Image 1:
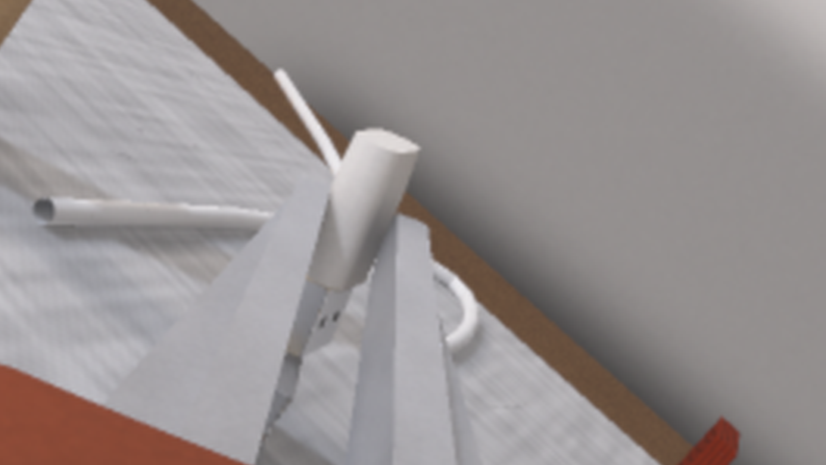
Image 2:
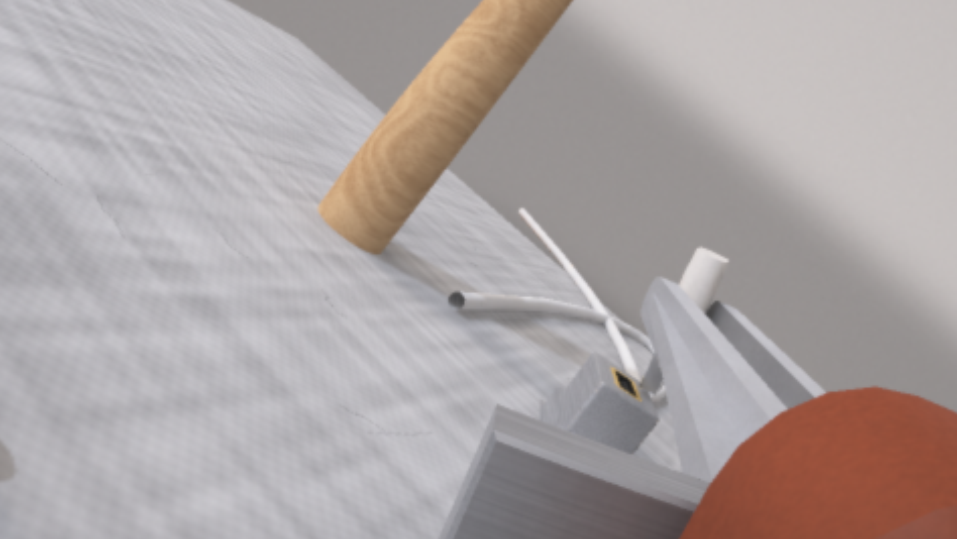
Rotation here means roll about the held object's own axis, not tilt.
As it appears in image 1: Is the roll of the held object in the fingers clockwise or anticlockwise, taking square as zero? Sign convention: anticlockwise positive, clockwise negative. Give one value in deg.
-20
